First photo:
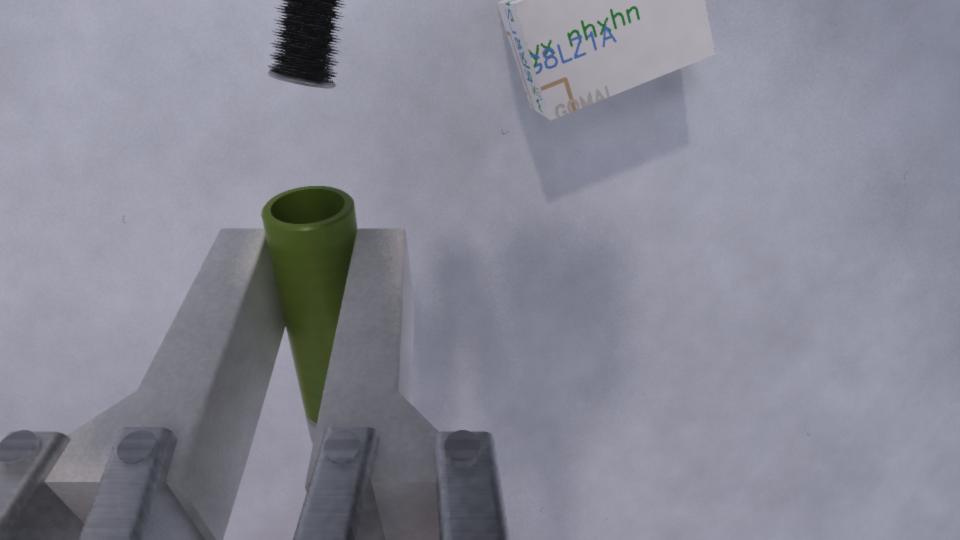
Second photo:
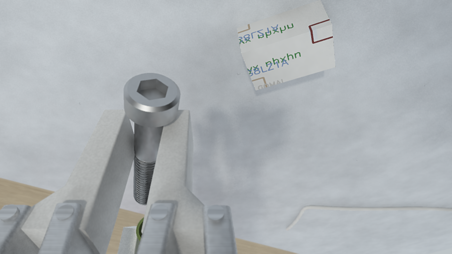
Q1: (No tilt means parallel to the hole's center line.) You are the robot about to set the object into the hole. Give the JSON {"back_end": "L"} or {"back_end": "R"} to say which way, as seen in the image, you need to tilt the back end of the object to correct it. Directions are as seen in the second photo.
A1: {"back_end": "L"}

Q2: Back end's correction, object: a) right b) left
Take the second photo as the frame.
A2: b

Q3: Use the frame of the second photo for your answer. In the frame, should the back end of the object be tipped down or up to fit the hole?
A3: down

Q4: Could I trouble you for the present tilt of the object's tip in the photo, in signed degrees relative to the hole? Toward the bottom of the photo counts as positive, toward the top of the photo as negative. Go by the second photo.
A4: +14.9°

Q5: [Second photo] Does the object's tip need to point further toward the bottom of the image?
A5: No

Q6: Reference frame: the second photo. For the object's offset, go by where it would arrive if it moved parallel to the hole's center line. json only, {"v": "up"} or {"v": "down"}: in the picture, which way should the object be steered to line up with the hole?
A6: {"v": "down"}

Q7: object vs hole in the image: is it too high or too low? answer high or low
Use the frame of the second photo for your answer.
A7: high

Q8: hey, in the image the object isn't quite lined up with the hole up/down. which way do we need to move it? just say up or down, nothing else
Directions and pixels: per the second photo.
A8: down
